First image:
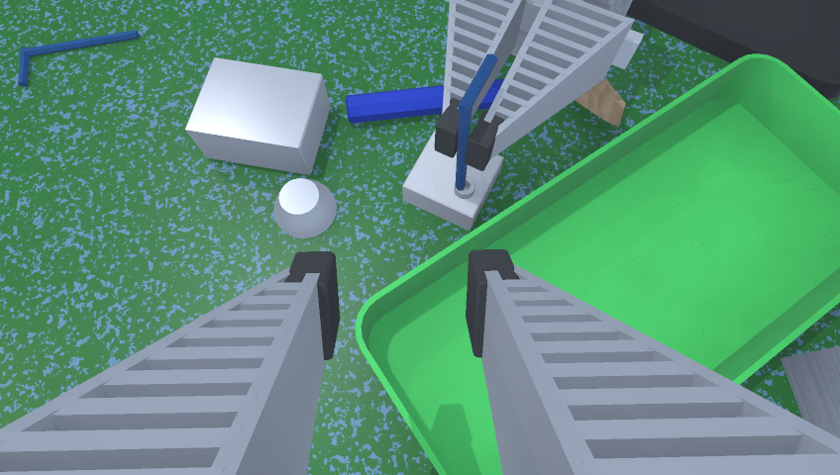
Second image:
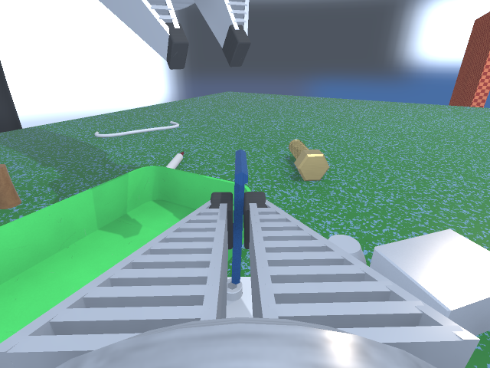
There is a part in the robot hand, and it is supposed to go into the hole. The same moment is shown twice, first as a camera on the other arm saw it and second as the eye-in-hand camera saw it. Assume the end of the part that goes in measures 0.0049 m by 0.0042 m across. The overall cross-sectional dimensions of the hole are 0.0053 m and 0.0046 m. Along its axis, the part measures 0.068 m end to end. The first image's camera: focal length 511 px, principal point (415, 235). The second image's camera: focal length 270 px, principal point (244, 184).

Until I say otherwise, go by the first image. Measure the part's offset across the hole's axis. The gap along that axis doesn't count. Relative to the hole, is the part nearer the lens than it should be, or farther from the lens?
Nearer
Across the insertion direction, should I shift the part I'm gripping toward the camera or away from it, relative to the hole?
I should shift it away from the camera.
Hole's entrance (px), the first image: (465, 184)
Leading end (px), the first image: (460, 186)
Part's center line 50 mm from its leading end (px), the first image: (464, 128)
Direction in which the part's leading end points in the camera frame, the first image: [0.05, 0.37, 0.93]
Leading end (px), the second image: (235, 281)
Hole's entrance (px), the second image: (232, 285)
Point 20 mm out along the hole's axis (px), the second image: (231, 252)
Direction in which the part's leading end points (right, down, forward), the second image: [-0.04, 0.91, 0.41]
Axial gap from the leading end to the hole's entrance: 0.2 mm
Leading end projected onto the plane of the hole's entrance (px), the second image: (235, 281)
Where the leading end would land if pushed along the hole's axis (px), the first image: (460, 187)
